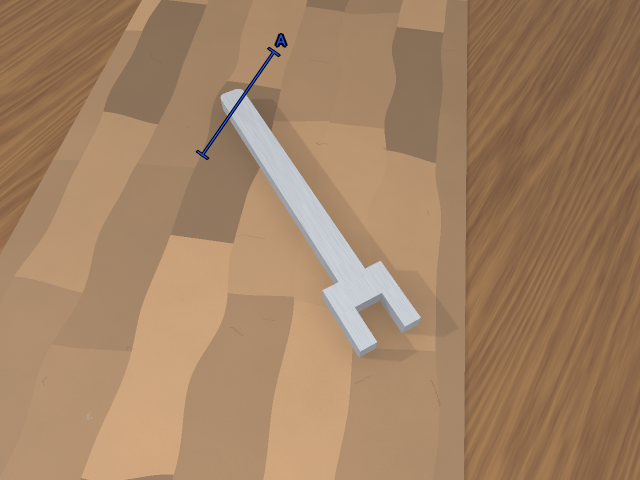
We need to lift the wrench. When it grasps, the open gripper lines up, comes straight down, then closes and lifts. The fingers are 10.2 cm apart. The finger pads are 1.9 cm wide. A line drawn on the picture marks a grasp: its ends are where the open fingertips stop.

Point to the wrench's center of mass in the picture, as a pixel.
[306, 210]

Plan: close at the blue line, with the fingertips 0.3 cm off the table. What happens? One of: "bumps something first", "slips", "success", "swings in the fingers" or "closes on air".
swings in the fingers
